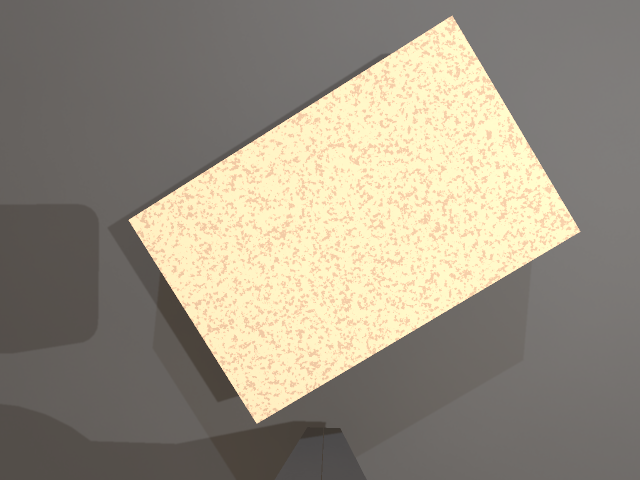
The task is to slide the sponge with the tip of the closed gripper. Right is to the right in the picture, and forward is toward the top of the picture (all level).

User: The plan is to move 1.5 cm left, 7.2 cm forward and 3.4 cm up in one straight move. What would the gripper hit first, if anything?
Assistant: The sponge
